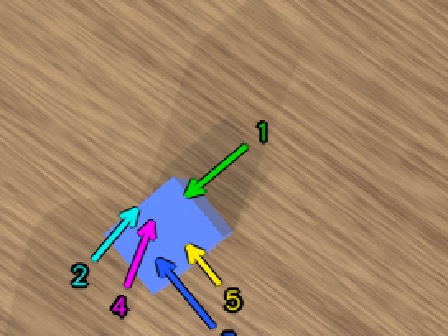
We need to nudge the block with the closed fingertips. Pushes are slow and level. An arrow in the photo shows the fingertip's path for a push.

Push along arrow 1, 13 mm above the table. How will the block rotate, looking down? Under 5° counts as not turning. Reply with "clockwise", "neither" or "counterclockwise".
counterclockwise
